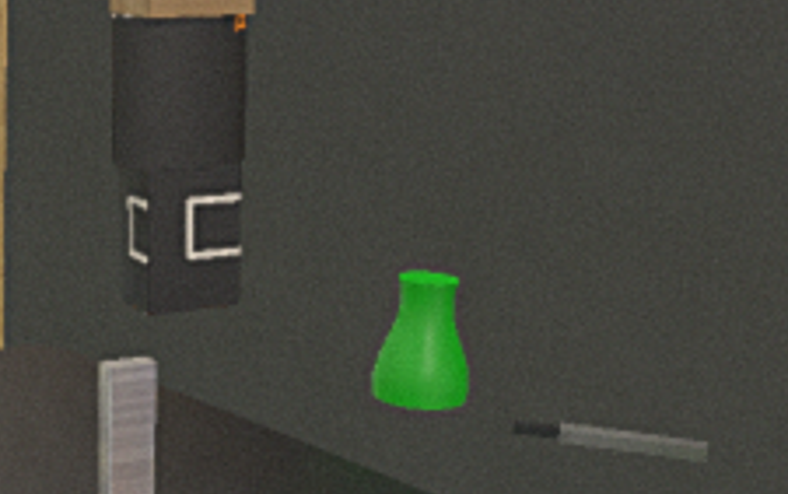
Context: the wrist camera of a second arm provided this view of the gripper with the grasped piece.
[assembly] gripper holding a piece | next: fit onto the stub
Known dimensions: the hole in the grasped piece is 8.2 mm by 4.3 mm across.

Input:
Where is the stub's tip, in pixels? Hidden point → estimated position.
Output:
[128, 362]
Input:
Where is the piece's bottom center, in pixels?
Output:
[180, 302]
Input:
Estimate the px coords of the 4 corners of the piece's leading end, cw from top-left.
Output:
[119, 300], [210, 289], [241, 304], [147, 316]
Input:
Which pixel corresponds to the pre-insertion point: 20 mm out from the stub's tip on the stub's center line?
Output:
[132, 226]
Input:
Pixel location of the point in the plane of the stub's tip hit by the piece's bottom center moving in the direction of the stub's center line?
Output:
[178, 368]
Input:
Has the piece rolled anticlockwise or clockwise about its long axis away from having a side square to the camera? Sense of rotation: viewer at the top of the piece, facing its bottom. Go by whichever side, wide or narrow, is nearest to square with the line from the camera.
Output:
Anticlockwise
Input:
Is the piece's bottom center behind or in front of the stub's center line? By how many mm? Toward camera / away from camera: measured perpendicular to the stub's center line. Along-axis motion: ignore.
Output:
3 mm in front
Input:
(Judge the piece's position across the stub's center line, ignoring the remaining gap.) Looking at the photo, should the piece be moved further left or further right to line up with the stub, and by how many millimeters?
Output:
Further left, 7 mm
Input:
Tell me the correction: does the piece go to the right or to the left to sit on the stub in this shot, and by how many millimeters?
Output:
To the left, 7 millimeters
